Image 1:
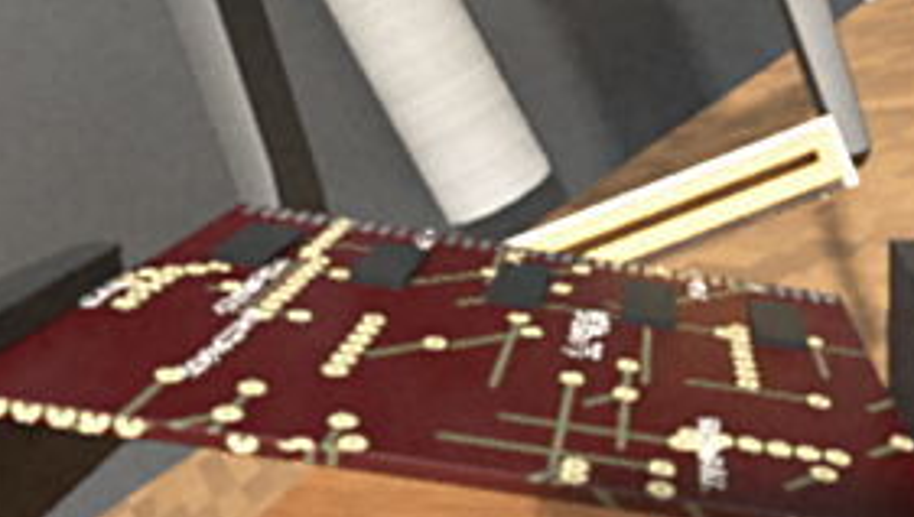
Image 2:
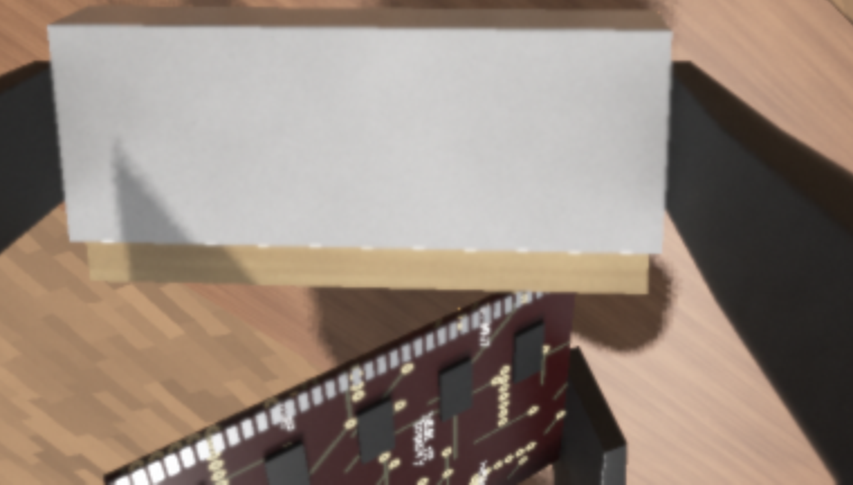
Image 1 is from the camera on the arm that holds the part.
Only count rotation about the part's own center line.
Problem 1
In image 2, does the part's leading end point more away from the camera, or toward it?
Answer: toward
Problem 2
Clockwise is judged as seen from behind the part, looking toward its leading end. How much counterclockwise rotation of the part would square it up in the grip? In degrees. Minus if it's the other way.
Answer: 9
